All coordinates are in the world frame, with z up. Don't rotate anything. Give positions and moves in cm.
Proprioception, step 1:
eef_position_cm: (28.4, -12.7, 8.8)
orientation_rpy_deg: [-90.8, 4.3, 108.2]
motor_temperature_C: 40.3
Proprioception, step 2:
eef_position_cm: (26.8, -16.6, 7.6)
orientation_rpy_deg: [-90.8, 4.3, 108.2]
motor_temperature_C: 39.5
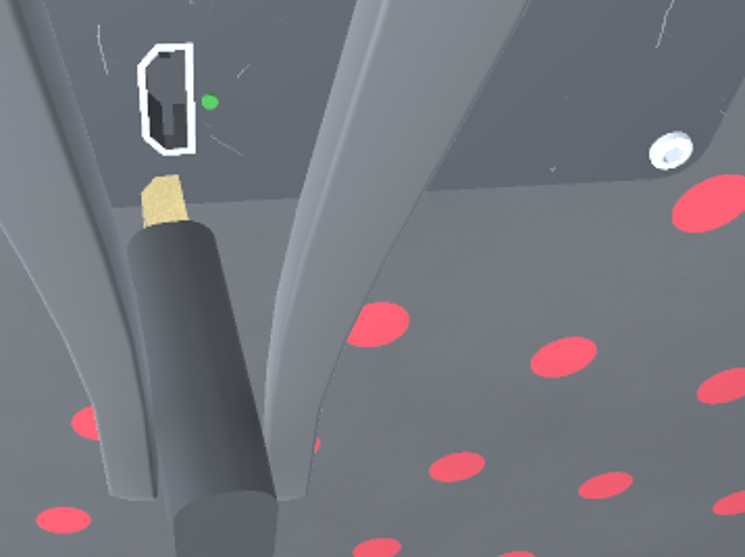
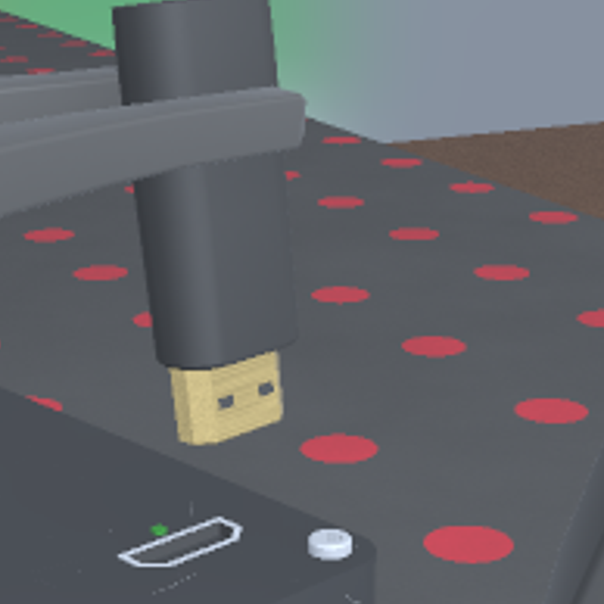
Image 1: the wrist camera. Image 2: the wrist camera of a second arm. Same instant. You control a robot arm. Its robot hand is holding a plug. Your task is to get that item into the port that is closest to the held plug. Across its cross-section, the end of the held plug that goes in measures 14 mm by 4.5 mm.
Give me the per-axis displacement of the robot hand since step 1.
(-1.6, -3.9, -1.2)
